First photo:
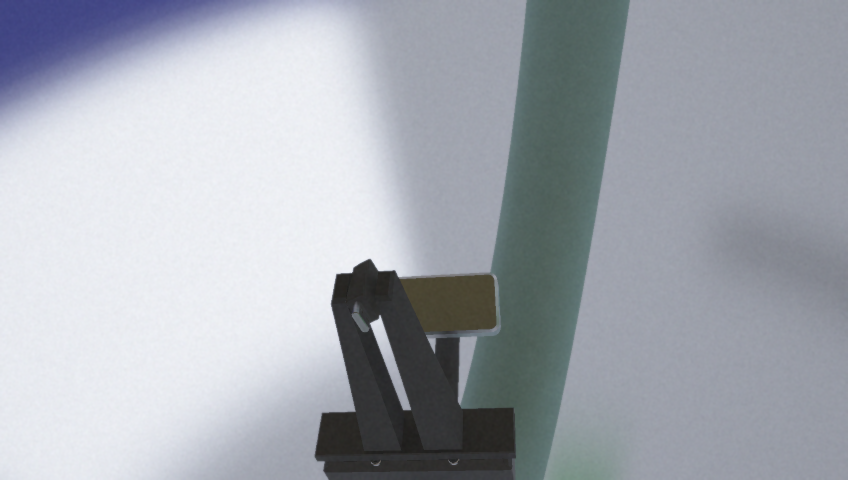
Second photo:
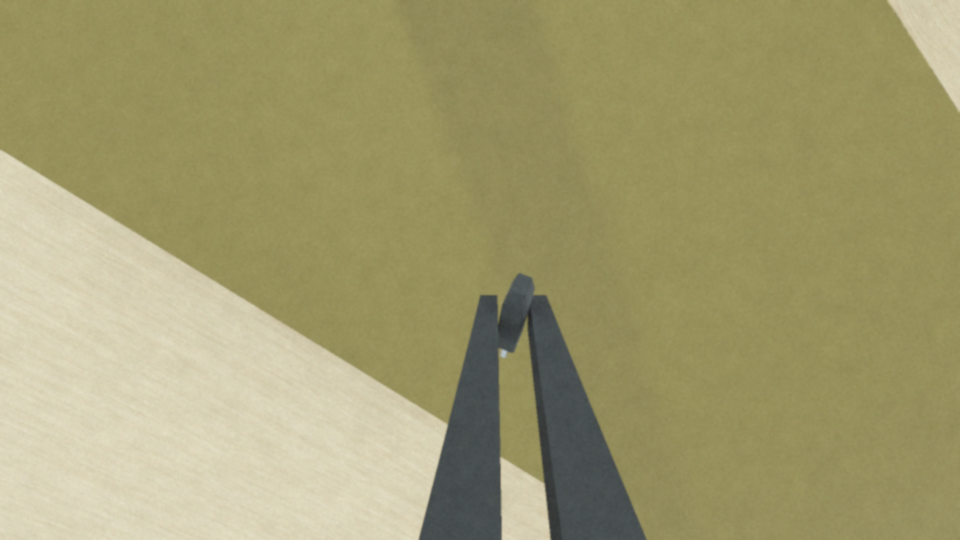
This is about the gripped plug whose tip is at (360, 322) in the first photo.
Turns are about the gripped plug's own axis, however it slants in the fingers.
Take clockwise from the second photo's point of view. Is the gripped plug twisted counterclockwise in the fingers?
no
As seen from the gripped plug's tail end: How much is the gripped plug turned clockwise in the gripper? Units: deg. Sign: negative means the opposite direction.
20.9
